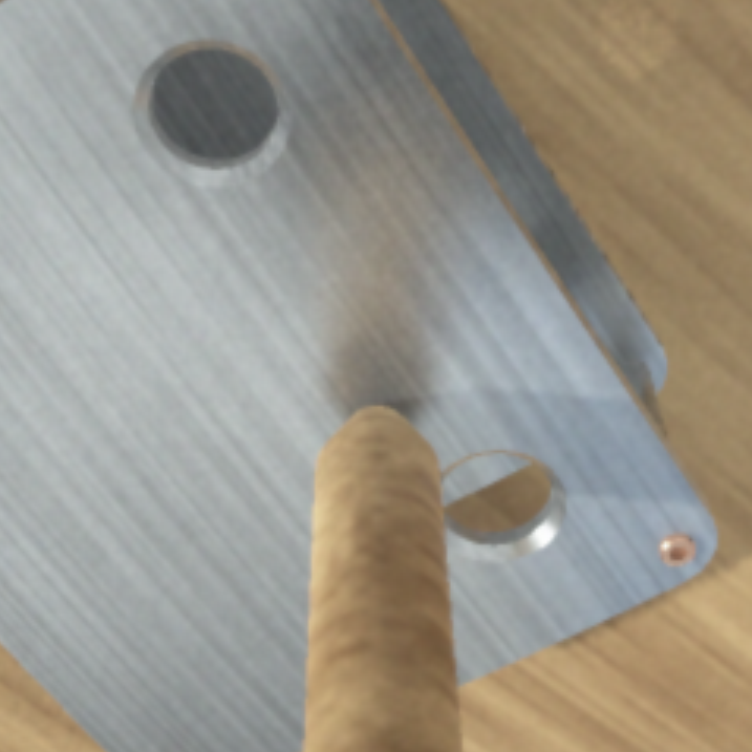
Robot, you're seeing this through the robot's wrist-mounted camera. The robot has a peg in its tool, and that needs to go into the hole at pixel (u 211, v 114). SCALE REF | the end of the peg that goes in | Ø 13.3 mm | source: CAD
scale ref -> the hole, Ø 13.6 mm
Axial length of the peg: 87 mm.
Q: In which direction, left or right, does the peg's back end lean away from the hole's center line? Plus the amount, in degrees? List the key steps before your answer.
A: Leading end at [376, 432]
50 mm back along its center line: [383, 745]
If it were straight, that would be at [369, 749]
The difference has a component of 13.1 px right
At about 11.84 px/mm, that's 13.1 / 11.84 = 1.1 mm
Its back end leans asin(1.1 / 50) = 1° that way, so its leading end points left
So: right, 1°

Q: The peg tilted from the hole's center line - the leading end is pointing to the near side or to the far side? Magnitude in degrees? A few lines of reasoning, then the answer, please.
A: If it were straight, the peg would be seen about 34° from end-on
It's seen about 33° from end-on
Its back end leans 34 - 33 = 1° to the near side, so its leading end points to the far side
So: far side, 1°

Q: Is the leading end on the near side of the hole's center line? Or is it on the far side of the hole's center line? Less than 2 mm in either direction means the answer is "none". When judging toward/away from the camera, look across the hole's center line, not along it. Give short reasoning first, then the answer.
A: Leading end at [376, 432], hole at [211, 114]
Gap along the axis ≈ 1.3 mm
Pushed straight in, it lands at [377, 425]
Its miss has a component of 285.6 px to the far side
Scale that way ≈ 8.15 px/mm
Offset = 285.6 / 8.15 = 35.0 mm
So: far side
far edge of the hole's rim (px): [204, 174]
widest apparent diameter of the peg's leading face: 63 px
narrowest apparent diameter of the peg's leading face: 51 px
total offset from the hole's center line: 41.4 mm
